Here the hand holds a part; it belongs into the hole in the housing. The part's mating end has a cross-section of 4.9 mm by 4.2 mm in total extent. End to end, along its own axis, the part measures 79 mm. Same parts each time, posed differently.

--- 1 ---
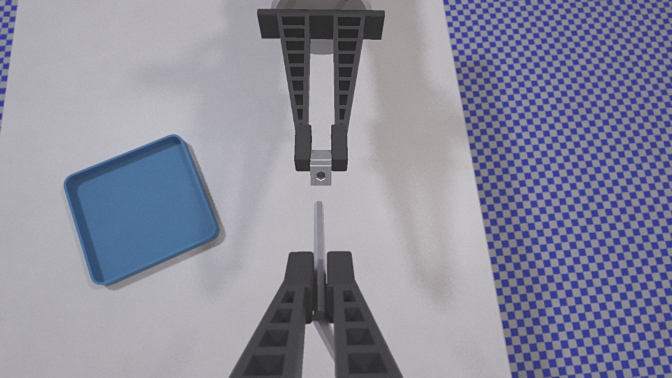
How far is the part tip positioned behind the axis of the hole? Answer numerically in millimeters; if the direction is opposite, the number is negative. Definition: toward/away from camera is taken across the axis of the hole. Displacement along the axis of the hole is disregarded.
1.5
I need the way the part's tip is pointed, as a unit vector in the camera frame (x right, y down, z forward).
[-0.06, -0.46, 0.88]

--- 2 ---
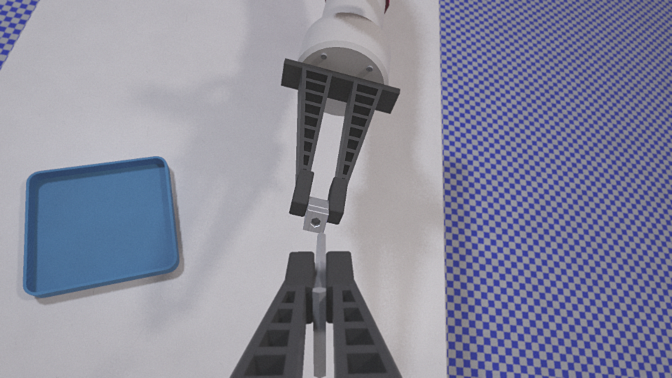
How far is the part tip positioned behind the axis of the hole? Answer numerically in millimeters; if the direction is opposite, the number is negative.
-0.7
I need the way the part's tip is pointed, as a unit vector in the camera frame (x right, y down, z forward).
[-0.04, -0.13, 0.99]

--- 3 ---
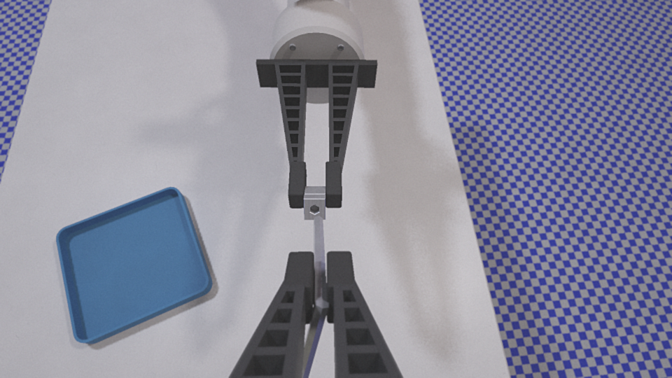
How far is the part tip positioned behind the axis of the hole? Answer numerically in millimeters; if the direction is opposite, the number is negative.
-2.0
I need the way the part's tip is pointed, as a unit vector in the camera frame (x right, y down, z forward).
[-0.07, -0.31, 0.95]
